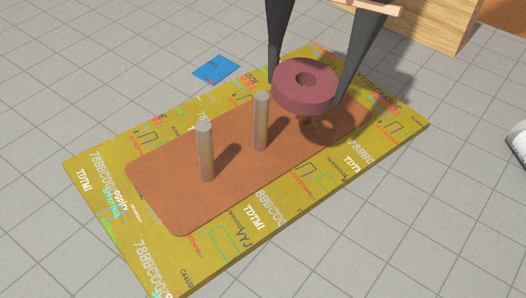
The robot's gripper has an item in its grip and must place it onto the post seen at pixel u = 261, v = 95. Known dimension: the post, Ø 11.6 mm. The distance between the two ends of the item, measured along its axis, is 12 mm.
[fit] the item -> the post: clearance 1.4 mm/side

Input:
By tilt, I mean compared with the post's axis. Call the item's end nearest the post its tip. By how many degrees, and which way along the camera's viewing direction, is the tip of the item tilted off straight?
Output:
3° away from the camera
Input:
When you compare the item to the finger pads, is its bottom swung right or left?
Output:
Left
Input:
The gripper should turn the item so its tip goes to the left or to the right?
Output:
So the tip goes to the right.
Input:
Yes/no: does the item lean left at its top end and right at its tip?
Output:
no
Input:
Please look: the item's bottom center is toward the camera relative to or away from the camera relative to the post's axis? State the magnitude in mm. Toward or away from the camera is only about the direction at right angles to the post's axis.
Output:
Toward, 13.0 mm
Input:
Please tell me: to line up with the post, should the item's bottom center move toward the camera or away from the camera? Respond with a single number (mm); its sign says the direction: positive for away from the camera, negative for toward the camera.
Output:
13.0
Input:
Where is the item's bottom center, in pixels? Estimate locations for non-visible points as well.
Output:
[302, 92]
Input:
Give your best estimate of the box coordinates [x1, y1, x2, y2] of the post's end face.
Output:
[254, 90, 269, 100]
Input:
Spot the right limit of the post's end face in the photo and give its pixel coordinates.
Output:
[269, 96]
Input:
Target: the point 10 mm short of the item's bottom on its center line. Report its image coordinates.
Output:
[305, 81]
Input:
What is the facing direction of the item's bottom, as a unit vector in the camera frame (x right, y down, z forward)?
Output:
[-0.11, 0.62, 0.77]
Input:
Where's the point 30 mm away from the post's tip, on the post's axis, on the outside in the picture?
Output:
[263, 62]
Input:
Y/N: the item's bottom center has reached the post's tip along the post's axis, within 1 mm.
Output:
No
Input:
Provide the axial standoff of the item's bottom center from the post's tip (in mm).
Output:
17.6 mm
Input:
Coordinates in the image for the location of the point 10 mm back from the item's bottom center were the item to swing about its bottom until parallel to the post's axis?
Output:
[304, 80]
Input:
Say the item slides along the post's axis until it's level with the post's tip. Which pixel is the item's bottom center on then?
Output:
[300, 110]
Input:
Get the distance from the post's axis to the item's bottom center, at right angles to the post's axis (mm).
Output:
31.7 mm
